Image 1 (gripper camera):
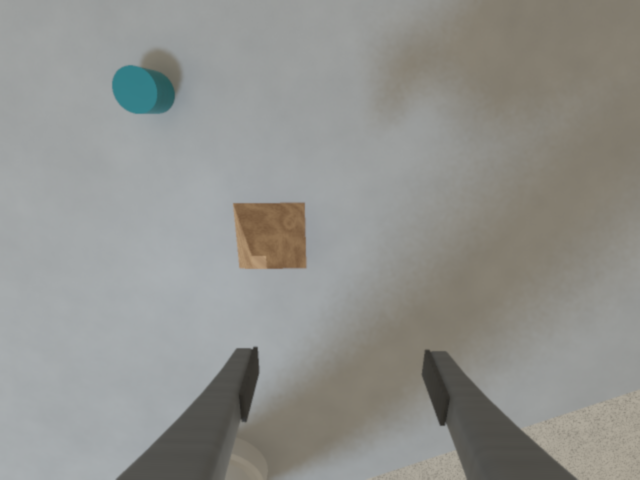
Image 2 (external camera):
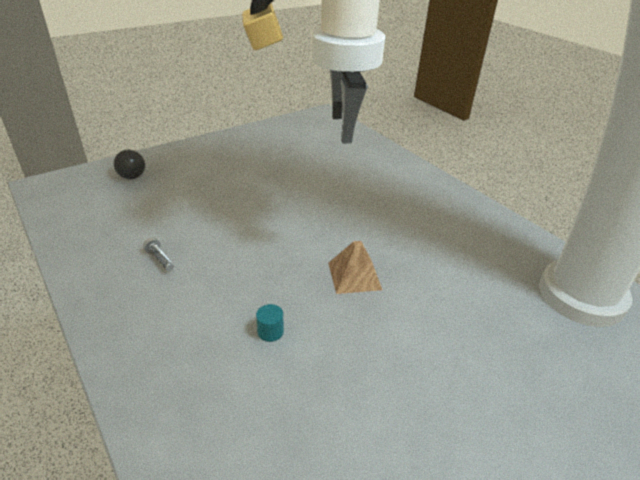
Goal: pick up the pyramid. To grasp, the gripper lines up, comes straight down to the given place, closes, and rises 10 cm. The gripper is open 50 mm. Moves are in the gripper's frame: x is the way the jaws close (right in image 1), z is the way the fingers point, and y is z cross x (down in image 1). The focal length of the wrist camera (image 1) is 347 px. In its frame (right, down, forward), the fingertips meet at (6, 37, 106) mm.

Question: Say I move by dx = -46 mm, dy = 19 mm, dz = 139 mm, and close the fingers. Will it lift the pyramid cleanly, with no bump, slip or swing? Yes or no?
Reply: Yes

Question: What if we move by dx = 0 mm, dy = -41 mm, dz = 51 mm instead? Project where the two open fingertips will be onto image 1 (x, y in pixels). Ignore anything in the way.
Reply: (276, 190) and (401, 191)

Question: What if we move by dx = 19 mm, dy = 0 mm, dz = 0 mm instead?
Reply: (321, 360) and (486, 362)

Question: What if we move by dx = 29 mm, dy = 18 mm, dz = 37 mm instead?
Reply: (345, 336) and (464, 338)

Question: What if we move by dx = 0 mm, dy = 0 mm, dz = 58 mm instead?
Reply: (281, 275) and (390, 277)
